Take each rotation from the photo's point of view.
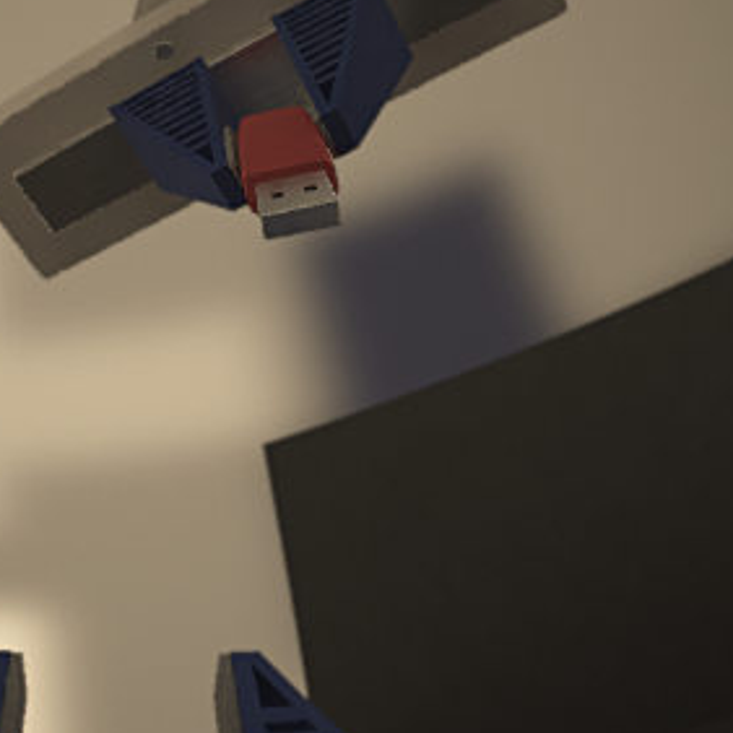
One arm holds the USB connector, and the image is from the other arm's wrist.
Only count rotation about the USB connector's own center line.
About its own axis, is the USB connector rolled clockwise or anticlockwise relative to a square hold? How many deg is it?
Clockwise, 16°
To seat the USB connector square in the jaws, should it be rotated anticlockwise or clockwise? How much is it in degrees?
Anticlockwise, 16°
